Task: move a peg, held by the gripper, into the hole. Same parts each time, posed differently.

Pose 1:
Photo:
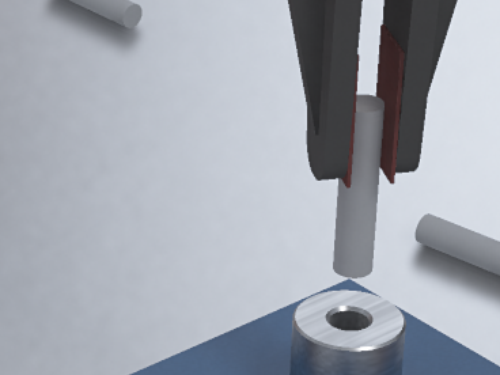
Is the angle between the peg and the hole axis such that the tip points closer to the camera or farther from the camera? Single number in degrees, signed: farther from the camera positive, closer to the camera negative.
0
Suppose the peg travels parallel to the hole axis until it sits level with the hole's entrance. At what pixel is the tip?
x=349, y=318
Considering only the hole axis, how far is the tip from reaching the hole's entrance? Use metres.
0.0097 m

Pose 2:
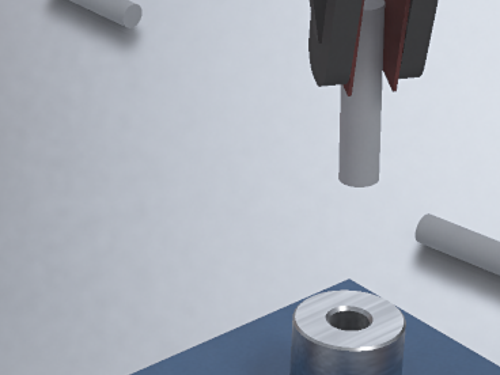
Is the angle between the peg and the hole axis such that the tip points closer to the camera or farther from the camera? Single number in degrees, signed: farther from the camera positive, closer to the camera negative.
-2
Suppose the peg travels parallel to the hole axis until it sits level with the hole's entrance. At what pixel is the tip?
x=349, y=318
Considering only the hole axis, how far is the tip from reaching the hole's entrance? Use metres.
0.0265 m
